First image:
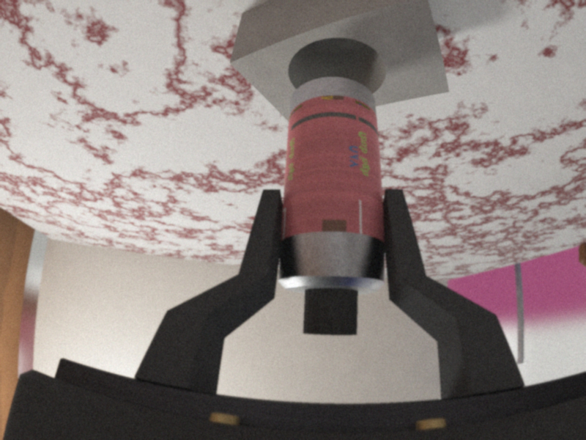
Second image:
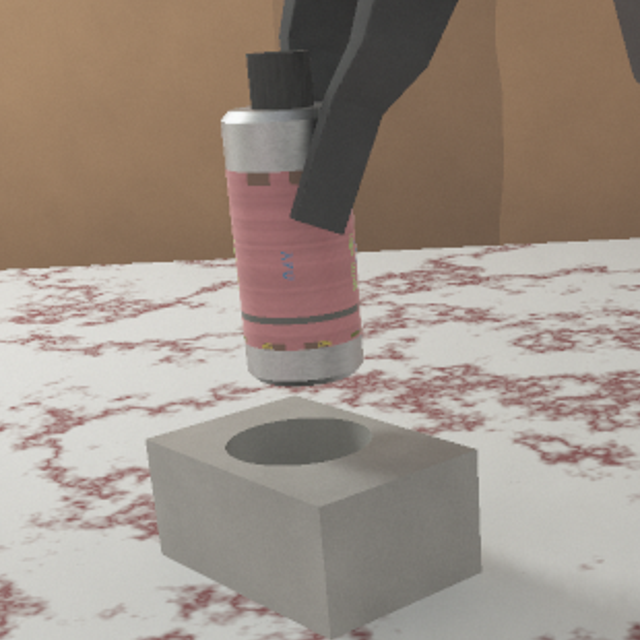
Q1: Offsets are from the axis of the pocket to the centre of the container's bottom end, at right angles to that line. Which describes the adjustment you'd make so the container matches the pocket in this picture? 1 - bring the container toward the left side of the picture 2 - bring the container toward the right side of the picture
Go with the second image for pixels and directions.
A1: 1
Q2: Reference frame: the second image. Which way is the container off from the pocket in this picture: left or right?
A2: right
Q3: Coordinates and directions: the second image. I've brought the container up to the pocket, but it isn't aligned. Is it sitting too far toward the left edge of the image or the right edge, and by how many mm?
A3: The right edge, 3 mm
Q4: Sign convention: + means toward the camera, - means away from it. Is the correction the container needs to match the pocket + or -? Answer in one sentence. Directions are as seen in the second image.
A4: The correction is +.
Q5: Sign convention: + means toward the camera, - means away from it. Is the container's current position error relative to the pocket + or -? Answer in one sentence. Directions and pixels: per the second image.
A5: The error is -.
